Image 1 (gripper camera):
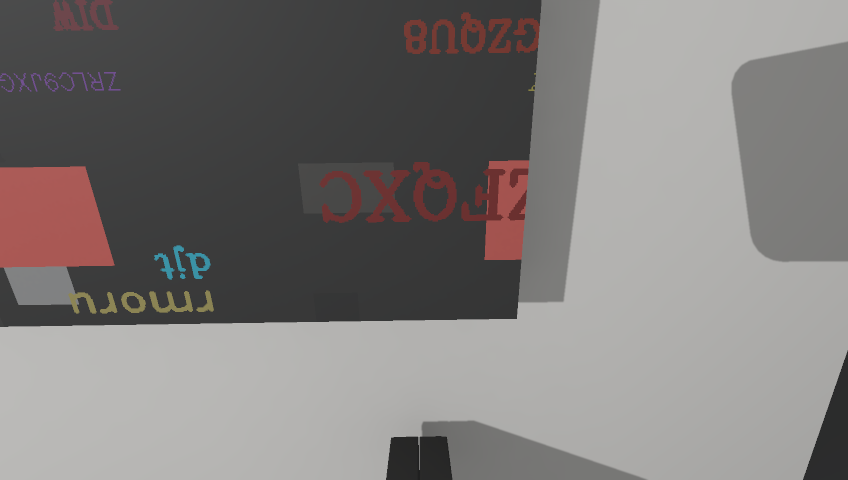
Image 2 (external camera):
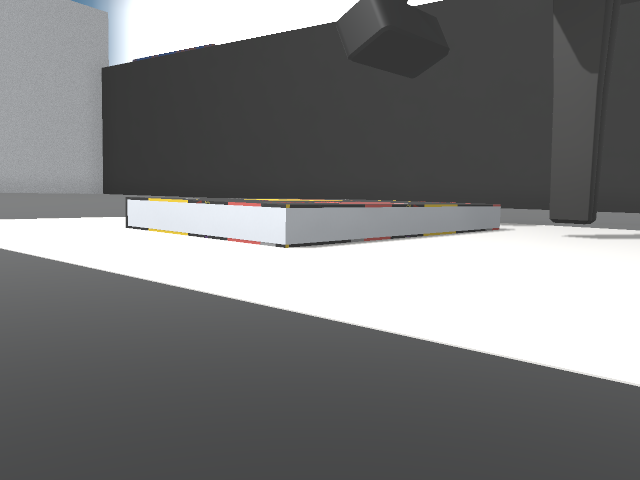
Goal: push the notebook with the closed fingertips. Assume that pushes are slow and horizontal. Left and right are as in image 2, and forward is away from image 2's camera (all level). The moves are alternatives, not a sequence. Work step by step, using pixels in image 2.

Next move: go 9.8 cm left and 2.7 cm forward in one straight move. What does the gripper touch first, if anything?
Path of the gripper's tip: (572, 223) to (341, 215)
Height above the table: 0.6 cm to 0.6 cm
After 3.6 cm, a finger hits the notebook at (469, 204).
Answer: The notebook

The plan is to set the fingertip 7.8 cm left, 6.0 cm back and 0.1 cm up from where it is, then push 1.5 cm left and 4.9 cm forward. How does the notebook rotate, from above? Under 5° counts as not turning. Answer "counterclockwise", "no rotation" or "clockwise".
Center of mass: (330, 214)
Path: (416, 226) to (357, 217)
Looking along the push, its line passes 0.2 cm right of the center of mass.
That leaves almost no lever to turn it.
Answer: no rotation

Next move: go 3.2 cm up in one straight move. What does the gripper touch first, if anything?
Path of the gripper's tip: (572, 223) to (577, 149)
Height above the table: 0.6 cm to 3.7 cm
Nothing is in the way.
Answer: Nothing

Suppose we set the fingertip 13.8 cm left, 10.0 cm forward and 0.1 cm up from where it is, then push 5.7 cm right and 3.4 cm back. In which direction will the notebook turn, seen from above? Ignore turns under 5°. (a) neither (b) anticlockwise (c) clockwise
Center of mass: (330, 214)
Path: (273, 206) to (371, 210)
Looking along the push, its line passes 5.5 cm left of the center of mass.
Pushing on the left turns it clockwise.
Answer: c

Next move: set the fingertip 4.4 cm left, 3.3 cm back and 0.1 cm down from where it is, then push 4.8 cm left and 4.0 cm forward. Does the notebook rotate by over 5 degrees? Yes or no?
Center of mass: (330, 214)
Path: (495, 227) to (357, 219)
Looking along the push, its line passes 0.1 cm right of the center of mass.
That leaves almost no lever to turn it.
Answer: No

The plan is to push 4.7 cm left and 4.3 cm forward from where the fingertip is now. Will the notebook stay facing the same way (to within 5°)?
Center of mass: (330, 214)
Path: (572, 223) to (441, 216)
Looking along the push, its line passes 5.8 cm right of the center of mass.
Pushing on the right turns it counterclockwise.
Answer: No
